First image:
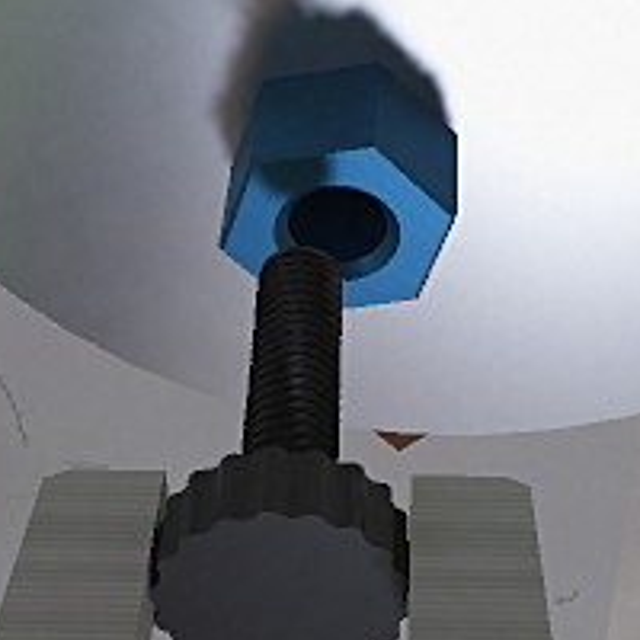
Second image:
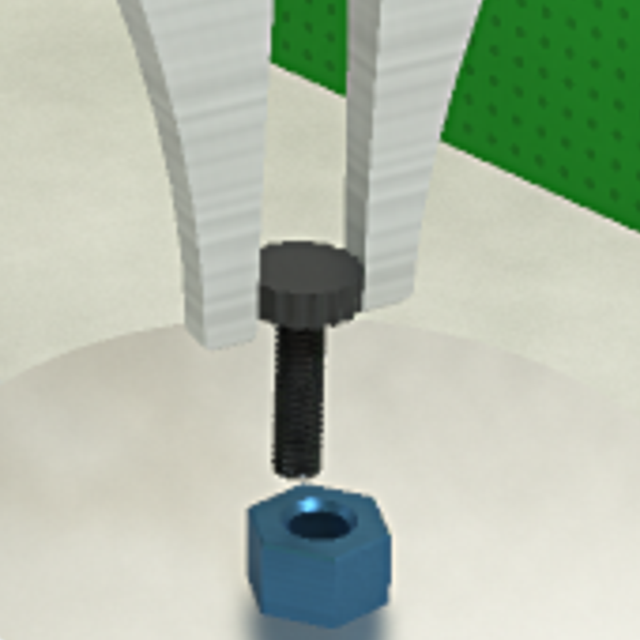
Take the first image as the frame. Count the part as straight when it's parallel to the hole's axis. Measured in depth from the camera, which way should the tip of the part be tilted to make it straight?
Toward the camera
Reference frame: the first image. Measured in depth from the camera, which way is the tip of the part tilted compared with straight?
Away from the camera
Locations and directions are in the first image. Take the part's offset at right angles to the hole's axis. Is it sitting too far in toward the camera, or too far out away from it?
Too far in toward the camera
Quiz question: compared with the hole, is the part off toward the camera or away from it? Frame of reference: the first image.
Toward it
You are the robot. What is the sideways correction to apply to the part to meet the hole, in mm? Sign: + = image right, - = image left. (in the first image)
+2.2 mm
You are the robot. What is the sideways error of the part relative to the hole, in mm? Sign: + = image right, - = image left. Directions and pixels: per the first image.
-2.2 mm
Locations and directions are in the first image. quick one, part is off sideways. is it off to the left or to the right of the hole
to the left
